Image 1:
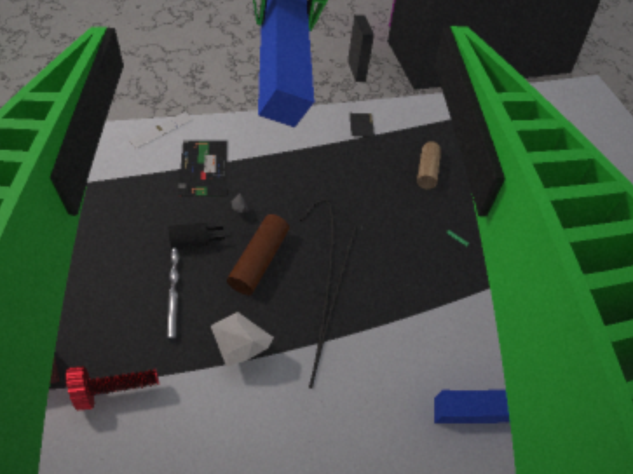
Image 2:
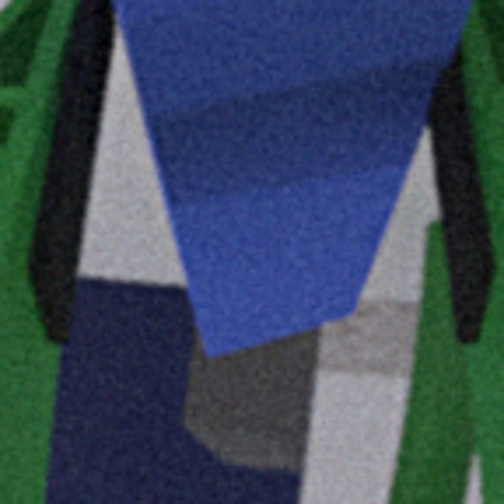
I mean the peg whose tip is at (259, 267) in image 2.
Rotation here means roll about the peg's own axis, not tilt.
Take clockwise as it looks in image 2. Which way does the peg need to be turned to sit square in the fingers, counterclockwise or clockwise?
Clockwise
